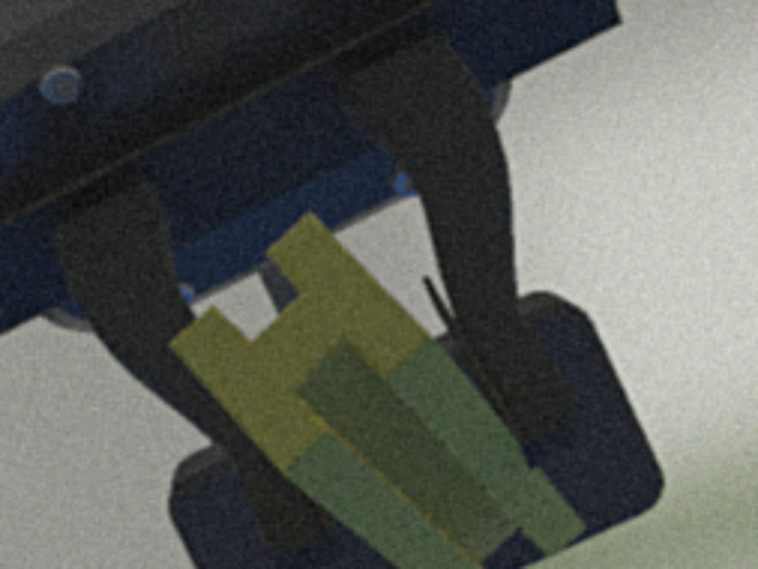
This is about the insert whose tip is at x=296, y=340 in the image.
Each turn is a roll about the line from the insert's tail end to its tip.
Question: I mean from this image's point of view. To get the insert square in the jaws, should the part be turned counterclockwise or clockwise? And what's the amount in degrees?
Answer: Clockwise, 15 deg
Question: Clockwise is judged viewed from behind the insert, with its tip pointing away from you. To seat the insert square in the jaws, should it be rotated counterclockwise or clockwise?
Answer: Counterclockwise
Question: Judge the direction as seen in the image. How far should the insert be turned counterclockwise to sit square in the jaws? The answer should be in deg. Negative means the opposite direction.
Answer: -15
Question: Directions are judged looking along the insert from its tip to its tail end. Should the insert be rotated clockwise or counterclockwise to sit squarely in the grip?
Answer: Clockwise
